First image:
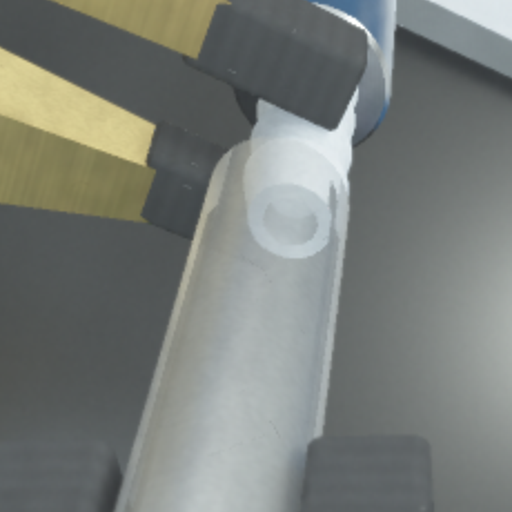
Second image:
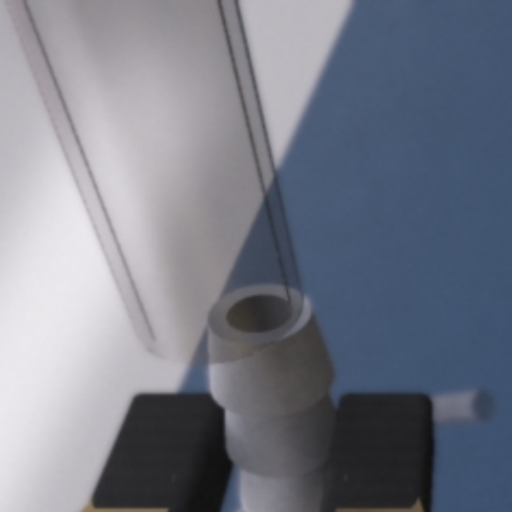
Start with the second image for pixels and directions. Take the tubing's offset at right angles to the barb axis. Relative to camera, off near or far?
Near
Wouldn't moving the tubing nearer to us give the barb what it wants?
No
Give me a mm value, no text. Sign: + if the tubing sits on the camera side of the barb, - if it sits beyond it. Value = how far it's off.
1.1
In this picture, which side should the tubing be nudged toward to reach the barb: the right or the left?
It should be nudged toward the right.
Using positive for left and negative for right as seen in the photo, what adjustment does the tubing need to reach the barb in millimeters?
-3.0 mm
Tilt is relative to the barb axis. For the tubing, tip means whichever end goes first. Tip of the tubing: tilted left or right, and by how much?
Right by 3°
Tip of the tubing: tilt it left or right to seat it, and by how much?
Left by 3°
